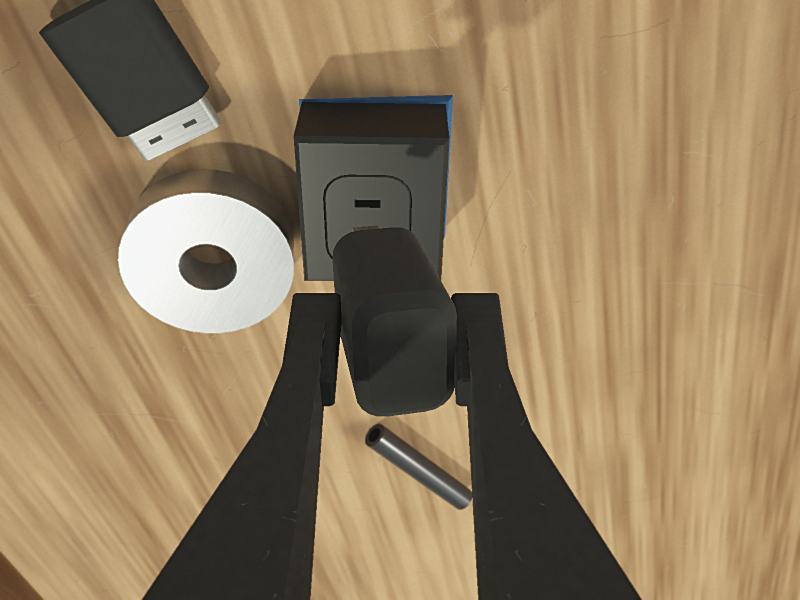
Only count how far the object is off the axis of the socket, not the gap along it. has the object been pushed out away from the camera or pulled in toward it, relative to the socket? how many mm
pulled in toward the camera, 10.1 mm

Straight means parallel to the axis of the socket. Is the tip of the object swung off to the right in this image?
No.

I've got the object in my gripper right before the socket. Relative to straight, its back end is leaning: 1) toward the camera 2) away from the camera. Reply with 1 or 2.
1

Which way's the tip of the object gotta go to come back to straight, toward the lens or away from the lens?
Toward
